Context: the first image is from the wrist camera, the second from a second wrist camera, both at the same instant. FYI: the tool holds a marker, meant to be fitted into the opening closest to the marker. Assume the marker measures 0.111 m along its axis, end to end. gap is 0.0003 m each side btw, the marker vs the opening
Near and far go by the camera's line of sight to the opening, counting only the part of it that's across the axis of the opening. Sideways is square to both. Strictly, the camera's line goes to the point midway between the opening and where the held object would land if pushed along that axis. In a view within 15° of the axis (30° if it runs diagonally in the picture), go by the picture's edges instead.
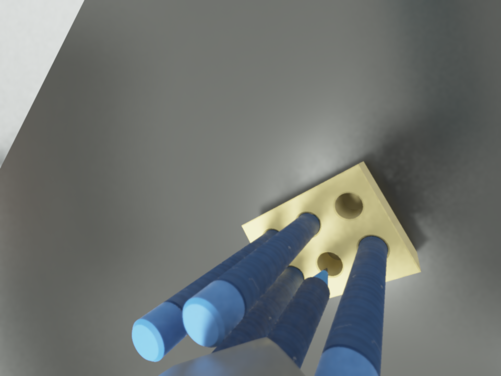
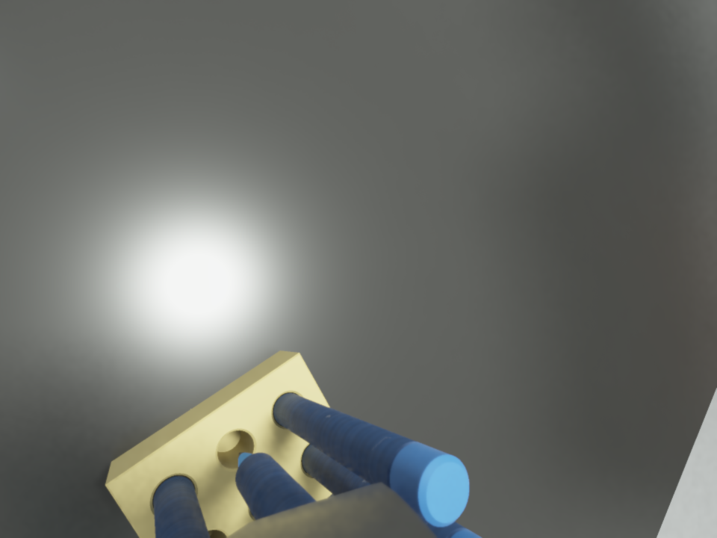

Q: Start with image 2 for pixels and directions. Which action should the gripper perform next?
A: It's lined up and straight, so slide it straight in.

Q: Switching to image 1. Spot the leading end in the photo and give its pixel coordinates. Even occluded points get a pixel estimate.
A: (326, 269)

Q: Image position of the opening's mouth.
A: (329, 264)

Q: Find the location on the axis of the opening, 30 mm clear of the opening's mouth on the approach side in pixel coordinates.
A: (314, 293)

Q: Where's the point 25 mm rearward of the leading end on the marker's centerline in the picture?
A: (313, 293)

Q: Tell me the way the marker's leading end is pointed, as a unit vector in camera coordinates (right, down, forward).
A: [0.47, -0.14, 0.87]

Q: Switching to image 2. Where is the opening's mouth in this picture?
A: (236, 449)

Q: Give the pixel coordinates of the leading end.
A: (240, 453)

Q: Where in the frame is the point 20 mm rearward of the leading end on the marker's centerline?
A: (254, 472)

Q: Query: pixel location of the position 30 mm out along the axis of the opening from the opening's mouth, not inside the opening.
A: (258, 477)

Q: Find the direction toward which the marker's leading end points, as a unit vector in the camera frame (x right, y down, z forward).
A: [-0.47, 0.14, 0.87]

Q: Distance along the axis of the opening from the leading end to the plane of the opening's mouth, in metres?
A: 0.006 m

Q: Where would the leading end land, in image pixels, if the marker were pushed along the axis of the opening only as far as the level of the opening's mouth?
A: (236, 449)

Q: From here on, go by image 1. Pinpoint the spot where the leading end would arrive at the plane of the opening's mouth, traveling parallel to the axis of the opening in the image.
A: (329, 264)
